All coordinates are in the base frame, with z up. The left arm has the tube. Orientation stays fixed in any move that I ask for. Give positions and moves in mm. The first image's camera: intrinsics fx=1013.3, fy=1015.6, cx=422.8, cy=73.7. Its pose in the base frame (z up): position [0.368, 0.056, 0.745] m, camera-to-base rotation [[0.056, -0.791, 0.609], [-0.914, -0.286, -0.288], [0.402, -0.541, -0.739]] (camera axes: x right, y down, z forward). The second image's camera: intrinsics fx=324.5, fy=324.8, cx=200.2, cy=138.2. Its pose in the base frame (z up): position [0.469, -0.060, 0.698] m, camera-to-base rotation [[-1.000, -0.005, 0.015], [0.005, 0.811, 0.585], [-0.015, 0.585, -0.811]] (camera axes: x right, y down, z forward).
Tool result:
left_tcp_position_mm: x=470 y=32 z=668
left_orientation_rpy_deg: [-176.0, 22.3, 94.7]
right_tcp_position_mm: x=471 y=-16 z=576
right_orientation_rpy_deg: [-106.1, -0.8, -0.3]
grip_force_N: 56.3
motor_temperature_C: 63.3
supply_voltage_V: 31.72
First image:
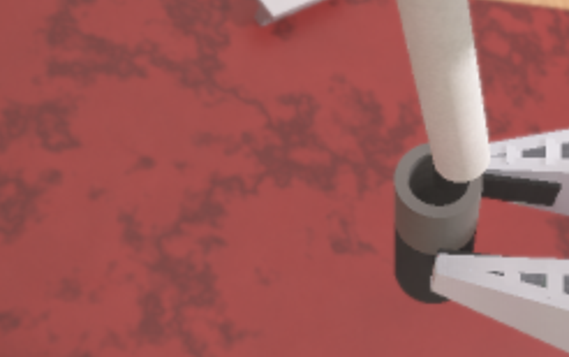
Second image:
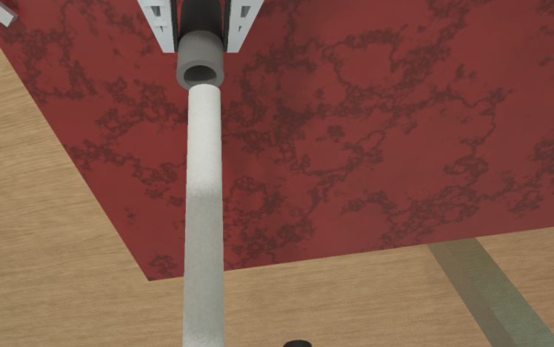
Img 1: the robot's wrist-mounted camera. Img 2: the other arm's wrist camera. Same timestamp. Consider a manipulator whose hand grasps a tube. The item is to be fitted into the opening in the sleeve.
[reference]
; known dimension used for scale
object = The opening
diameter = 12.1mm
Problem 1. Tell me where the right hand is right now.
x=471 y=-16 z=576
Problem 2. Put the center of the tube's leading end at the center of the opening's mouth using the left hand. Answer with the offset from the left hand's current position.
x=2 y=0 z=-11
